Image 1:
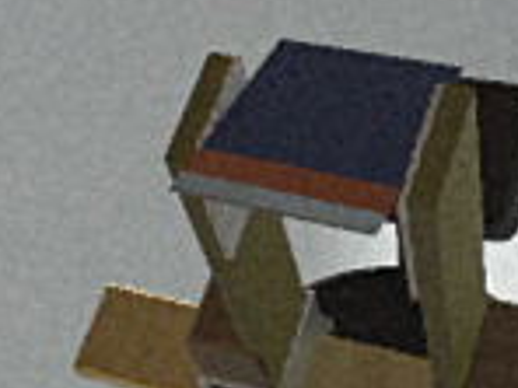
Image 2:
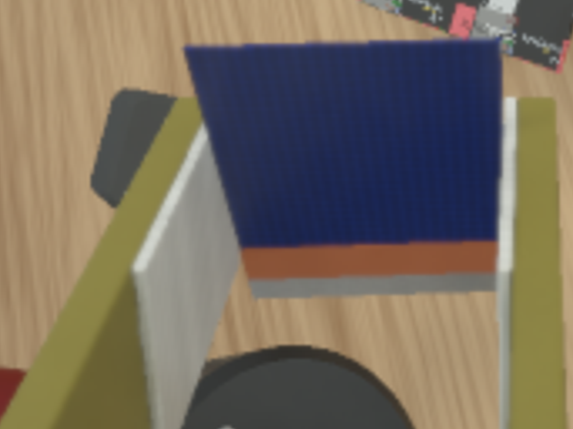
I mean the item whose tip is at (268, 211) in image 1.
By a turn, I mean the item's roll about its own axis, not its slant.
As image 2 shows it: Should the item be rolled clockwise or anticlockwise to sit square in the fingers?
Clockwise
